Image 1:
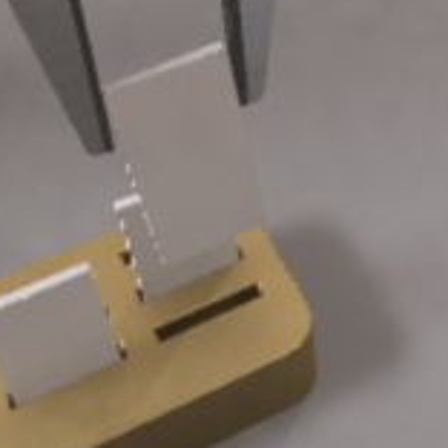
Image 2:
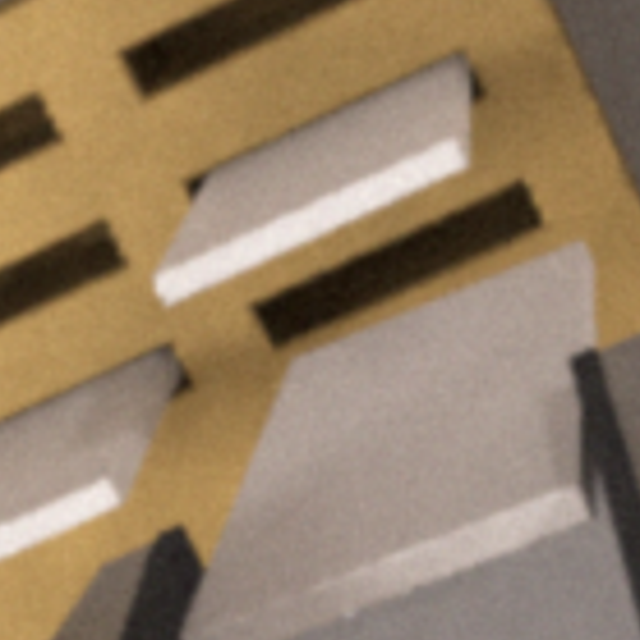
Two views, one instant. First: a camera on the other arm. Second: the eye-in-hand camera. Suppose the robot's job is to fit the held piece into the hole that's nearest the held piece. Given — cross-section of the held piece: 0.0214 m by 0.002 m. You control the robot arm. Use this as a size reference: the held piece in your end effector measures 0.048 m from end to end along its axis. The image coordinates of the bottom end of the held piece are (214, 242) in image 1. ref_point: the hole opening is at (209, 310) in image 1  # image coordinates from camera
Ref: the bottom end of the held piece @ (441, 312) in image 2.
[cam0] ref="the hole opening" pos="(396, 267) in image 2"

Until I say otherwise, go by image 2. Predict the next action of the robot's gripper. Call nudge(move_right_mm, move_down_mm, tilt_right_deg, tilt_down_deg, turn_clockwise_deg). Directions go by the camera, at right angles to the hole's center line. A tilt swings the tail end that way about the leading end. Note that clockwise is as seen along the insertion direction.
nudge(-3.7, 1.8, 3, -1, -1)
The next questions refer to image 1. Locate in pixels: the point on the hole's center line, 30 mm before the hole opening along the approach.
(188, 219)
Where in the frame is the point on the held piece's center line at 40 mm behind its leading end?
(173, 102)
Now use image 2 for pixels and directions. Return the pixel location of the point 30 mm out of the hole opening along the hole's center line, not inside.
(382, 375)
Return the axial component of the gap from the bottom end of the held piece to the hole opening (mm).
20.5 mm
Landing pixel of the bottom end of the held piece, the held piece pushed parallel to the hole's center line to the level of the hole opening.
(445, 245)
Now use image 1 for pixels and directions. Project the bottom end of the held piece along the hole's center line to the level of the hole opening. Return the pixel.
(227, 302)
